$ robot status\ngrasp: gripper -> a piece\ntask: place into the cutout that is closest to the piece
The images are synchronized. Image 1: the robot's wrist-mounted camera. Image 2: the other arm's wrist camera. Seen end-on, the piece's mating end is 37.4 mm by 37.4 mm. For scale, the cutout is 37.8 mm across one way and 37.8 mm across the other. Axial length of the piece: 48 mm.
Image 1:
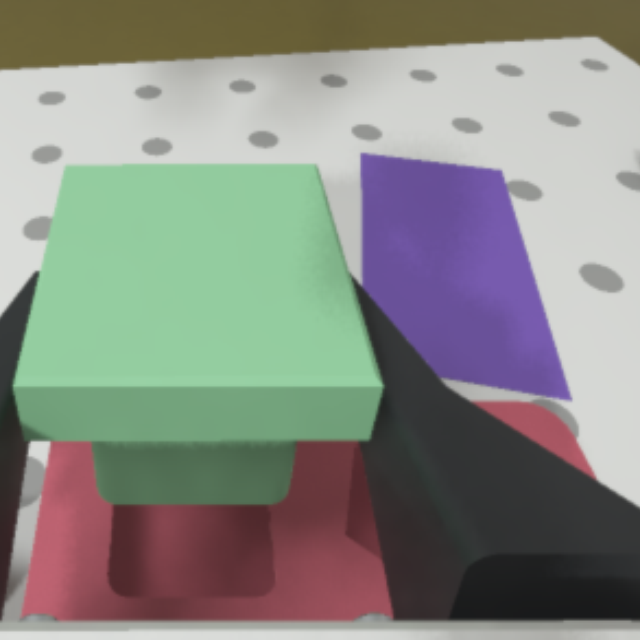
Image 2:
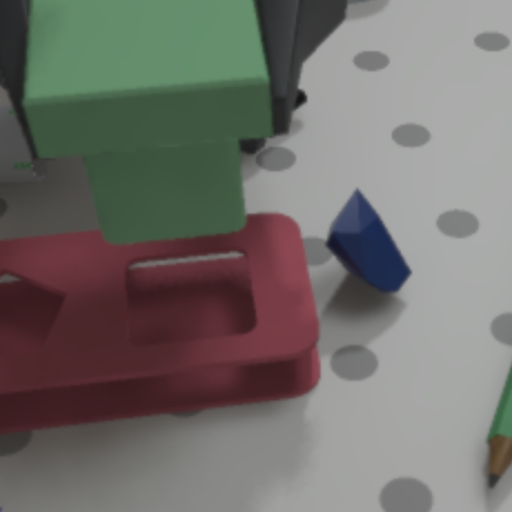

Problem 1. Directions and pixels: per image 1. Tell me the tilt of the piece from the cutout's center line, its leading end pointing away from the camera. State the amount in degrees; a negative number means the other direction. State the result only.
0
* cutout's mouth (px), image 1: [190, 508]
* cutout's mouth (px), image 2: [189, 294]
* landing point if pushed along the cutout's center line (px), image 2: [189, 294]
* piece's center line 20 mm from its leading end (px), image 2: [161, 130]
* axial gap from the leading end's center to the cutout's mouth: 36.5 mm
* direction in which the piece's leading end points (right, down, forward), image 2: [0.01, 0.60, 0.80]
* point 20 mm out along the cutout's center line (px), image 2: [180, 242]
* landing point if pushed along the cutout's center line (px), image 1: [190, 508]
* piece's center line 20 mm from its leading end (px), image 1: [192, 355]
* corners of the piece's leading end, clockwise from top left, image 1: [114, 348], [265, 348], [286, 501], [100, 502]
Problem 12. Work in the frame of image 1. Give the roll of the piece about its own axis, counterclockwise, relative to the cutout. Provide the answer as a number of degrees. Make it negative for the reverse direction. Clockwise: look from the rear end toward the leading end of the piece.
0
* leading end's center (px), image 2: [172, 195]
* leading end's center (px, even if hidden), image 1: [191, 417]
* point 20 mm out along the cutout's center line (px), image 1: [191, 461]
